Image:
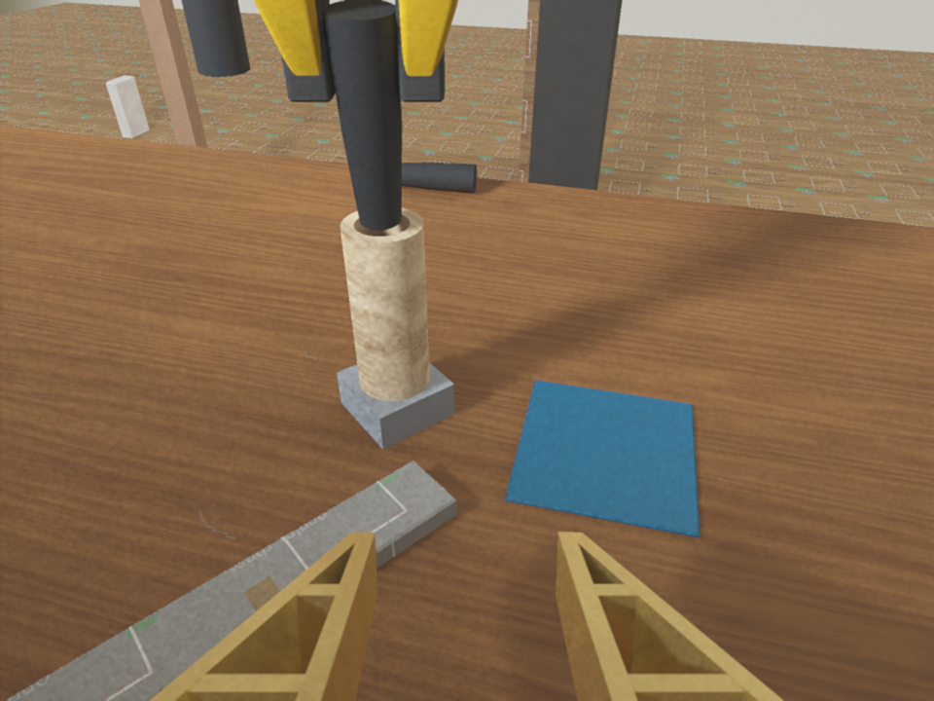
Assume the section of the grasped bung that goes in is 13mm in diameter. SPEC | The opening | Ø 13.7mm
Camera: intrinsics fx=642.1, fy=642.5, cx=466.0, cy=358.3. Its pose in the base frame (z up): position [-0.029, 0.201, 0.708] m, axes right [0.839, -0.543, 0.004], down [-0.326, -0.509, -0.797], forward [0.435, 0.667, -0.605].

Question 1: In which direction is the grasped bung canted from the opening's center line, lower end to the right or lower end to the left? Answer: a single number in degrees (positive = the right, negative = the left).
1
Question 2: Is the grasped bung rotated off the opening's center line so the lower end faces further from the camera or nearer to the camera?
Further
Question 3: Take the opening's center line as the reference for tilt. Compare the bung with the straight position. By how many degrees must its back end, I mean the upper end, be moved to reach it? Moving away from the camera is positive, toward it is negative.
+6°
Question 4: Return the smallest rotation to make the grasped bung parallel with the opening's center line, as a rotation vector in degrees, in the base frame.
[-5, 3, 0]
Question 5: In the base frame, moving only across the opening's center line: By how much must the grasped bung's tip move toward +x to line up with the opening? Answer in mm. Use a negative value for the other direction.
1
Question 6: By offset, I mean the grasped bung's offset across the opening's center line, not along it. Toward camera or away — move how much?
2 mm away from the camera.
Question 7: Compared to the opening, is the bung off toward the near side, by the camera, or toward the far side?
Toward the near side, 2 mm.
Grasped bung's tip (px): (380, 219)
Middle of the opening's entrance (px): (382, 223)
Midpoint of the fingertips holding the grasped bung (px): (369, 94)
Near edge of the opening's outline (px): (383, 236)
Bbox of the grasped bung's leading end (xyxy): [359, 208, 401, 230]
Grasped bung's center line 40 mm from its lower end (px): (363, 38)
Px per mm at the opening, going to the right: 4.2
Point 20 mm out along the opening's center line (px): (375, 140)
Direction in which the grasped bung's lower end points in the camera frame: [-0.01, 0.73, 0.69]
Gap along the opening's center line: 2 mm
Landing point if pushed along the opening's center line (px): (381, 227)
